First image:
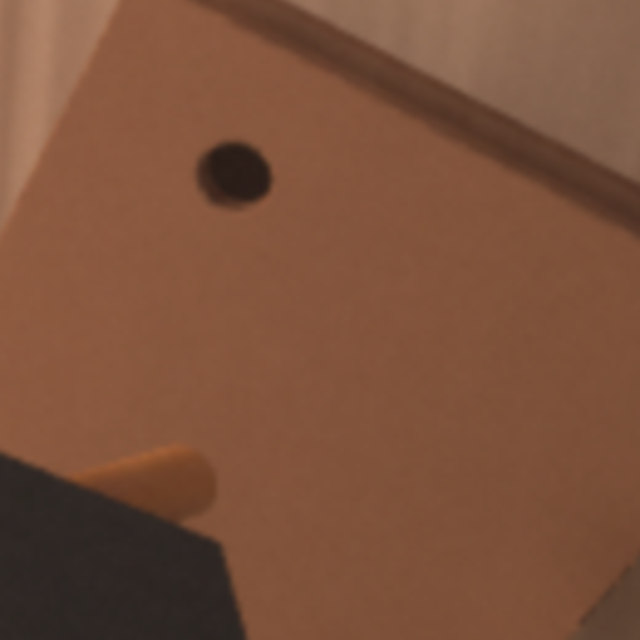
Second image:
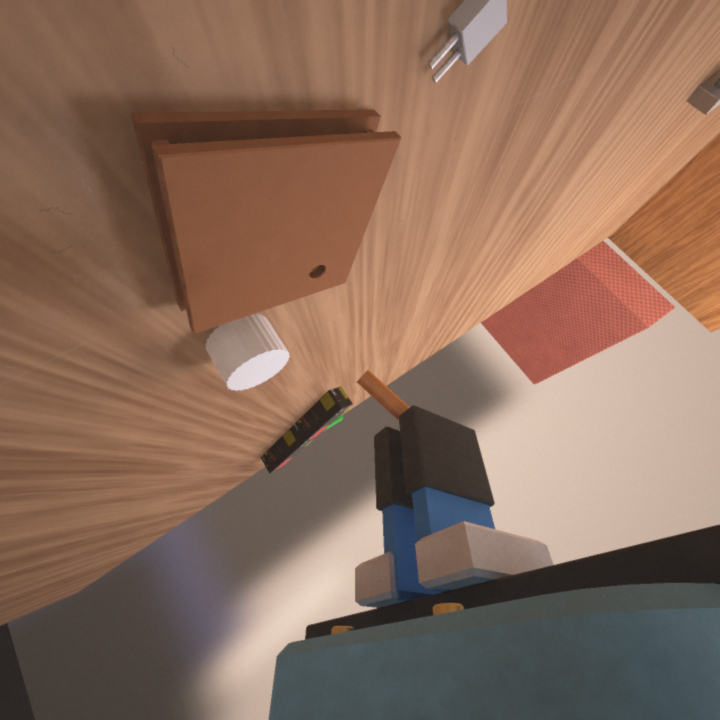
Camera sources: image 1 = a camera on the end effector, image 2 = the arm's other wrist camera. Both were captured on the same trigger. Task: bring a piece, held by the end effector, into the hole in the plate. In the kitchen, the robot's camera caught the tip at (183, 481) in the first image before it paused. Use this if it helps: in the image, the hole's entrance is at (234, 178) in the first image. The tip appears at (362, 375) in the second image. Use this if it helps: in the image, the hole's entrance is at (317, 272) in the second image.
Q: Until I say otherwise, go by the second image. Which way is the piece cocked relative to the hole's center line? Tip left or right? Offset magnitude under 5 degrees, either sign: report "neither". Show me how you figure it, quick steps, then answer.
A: Tip at (362, 375)
10 mm back along its center line: (385, 397)
If it were straight, that would be at (380, 401)
The difference has a component of 6.6 px right
At about 3.23 px/mm, that's 6.6 / 3.23 = 2.0 mm
Its rear end leans asin(2.0 / 10) = 12° that way, so its tip points left
So: Left
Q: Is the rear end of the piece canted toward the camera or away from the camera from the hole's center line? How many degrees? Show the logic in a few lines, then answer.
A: If it were straight, the piece would be seen about 77° from end-on
It's seen about 91° from end-on
Its rear end leans 91 - 77 = 14° away from the camera, so its tip points toward the camera
So: Away, 14 degrees
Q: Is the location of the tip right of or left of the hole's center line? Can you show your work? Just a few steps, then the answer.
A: Tip at (362, 375), hole at (317, 272)
Gap along the axis ≈ 44.8 mm
Pushed straight in, it lands at (290, 273)
Its miss has a component of 22.7 px left
Scale that way ≈ 2.76 px/mm
Offset = 22.7 / 2.76 = 8.2 mm
So: Left
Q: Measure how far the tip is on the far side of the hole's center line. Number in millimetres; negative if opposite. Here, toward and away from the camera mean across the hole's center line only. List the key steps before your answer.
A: The second image: tip at (362, 375), hole at (317, 272)
The first image: tip at (183, 481), hole at (234, 178)
Let g be the gap along the axis, d the offset away from the second image's camera, and s the offset to the right in the second image
s ≈ -8.2 mm
In the second image it looks 33.0 mm out along the axis: 0.86 g + 0.52 d + 0.02 s = 33.0
In the first image it looks 18.6 mm out along the axis: 0.39 g - 0.64 d + 0.66 s = 18.6
Solving: g = 44.8 mm, d = -10.2 mm
So: -10.2
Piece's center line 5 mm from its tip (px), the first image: (147, 493)
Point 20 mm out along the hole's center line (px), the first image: (167, 243)
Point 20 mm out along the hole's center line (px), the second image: (346, 312)
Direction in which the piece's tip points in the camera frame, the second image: [-0.74, -0.67, 0.03]
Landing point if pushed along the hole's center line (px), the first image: (331, 280)
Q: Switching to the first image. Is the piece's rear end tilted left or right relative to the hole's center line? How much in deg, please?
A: Left, 14 degrees
